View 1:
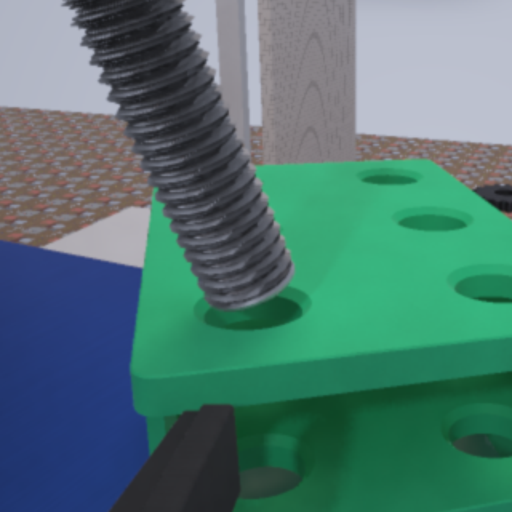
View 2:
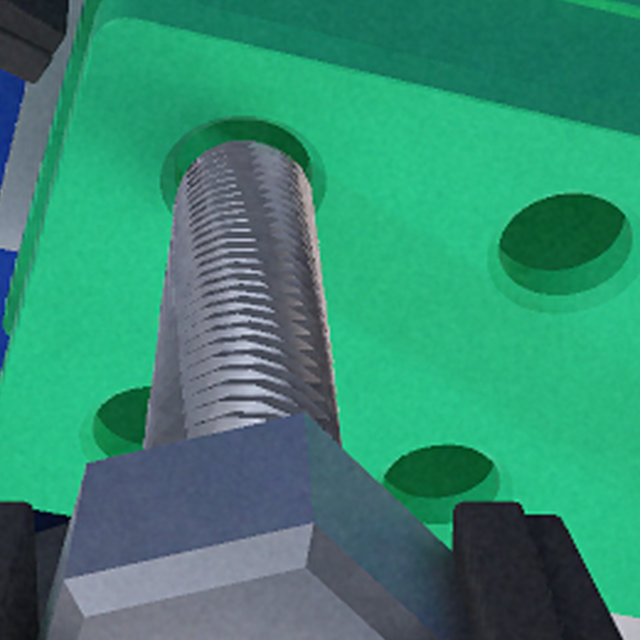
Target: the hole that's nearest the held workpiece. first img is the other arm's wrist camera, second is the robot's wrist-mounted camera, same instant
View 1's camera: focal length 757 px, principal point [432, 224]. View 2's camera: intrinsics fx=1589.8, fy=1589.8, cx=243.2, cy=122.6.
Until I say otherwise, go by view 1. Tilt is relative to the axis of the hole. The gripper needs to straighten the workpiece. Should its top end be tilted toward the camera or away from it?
away

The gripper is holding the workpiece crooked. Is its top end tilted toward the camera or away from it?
toward

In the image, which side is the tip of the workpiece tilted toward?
Right
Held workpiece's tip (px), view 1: [252, 285]
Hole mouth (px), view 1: [253, 305]
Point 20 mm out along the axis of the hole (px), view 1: [249, 214]
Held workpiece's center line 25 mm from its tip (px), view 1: [205, 181]
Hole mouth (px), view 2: [243, 183]
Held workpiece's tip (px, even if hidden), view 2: [243, 202]
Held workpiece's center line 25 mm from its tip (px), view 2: [243, 264]
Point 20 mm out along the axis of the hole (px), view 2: [244, 273]
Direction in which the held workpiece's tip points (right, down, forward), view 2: [0.00, -0.28, 0.96]
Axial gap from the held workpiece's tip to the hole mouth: 5 mm
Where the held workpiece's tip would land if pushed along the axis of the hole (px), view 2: [243, 183]
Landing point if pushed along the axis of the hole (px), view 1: [253, 305]
